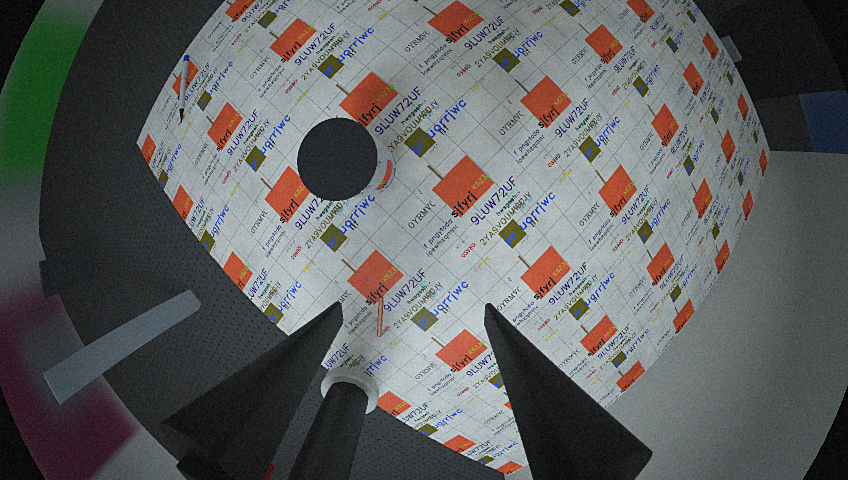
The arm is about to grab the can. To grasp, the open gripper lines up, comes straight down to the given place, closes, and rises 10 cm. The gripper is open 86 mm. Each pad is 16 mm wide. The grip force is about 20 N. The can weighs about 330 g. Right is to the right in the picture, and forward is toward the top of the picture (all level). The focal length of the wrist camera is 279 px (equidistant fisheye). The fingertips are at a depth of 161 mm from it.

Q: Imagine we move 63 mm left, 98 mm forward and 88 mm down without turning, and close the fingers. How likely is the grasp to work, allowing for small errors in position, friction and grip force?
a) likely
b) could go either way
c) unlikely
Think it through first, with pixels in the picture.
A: Open fingertips: (301, 163) and (394, 157)
Their height above the table: 93 mm
Way in: clear.
The fingers overlap it by 29 mm from their tips.
Width at the pads: 65 mm
Once gripped, the pads press on it head-on.
Weight: about 330 g
Center of mass: (355, 164), 2 mm horizontally from the middle of where it's gripped
The pads can hold that.
Answer: a

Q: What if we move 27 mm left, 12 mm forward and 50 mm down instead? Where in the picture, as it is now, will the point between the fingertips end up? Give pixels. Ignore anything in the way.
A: (380, 269)

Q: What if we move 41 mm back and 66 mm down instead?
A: (417, 322)

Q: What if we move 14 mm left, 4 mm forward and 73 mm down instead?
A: (400, 271)

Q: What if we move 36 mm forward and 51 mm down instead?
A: (416, 238)
